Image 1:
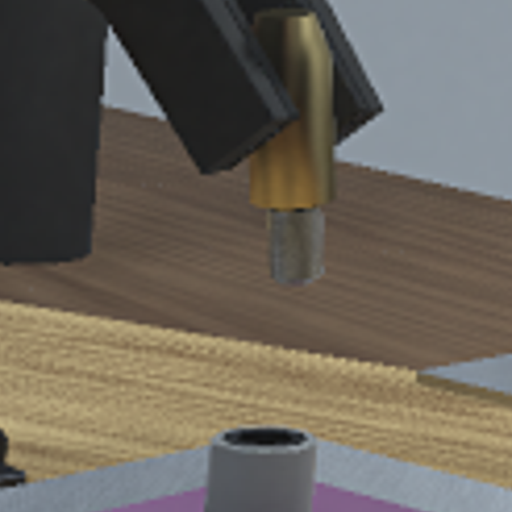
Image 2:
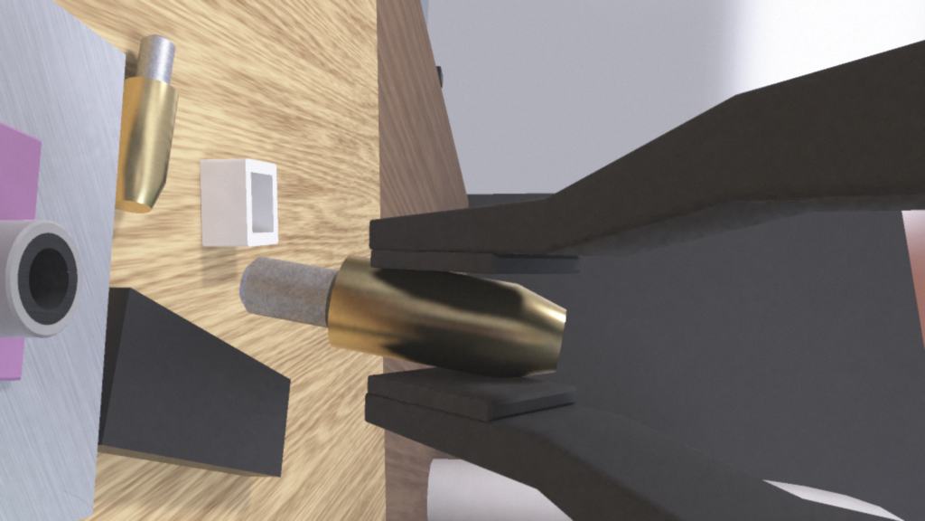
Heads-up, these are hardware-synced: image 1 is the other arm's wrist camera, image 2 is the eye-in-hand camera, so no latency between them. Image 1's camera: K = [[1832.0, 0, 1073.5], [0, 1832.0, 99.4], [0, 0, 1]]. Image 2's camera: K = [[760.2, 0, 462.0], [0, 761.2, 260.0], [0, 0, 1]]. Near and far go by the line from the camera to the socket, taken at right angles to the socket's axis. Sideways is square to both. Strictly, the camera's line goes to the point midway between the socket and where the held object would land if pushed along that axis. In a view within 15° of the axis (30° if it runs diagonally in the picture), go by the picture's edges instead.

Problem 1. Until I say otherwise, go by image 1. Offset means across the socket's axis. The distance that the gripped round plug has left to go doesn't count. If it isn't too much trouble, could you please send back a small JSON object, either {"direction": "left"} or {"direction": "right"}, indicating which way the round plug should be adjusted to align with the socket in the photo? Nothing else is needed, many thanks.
{"direction": "left"}
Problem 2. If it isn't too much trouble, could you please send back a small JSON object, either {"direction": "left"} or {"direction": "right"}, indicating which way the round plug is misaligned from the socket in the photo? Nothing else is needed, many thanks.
{"direction": "right"}
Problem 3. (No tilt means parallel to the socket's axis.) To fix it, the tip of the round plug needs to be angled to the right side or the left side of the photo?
It needs to be angled to the left side.
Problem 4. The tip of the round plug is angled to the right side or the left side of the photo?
It is angled to the right side.
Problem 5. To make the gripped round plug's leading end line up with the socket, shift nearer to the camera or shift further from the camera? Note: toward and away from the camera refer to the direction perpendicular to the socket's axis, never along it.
further
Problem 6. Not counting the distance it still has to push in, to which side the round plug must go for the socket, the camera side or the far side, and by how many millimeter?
To the far side, 3.2 mm.
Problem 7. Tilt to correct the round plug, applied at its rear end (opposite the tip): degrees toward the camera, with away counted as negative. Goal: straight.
-8°
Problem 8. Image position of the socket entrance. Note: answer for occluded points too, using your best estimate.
x=265, y=438
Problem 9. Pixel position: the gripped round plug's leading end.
x=297, y=280
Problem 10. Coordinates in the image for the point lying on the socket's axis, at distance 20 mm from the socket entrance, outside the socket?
x=275, y=319
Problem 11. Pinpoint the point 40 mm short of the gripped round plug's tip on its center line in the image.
x=287, y=40
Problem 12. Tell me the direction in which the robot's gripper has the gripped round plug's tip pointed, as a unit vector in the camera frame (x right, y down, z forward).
[-0.05, 0.97, 0.22]
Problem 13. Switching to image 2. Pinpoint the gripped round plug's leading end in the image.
x=248, y=283
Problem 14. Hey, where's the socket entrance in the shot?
x=49, y=278
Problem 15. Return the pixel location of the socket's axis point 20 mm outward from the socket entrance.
x=185, y=278
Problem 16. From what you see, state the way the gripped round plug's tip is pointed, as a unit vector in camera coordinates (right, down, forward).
[-0.98, -0.17, 0.11]
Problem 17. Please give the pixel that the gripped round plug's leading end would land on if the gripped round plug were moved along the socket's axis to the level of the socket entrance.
x=67, y=283
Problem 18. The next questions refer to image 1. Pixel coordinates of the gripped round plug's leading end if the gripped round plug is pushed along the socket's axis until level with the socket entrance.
x=282, y=443
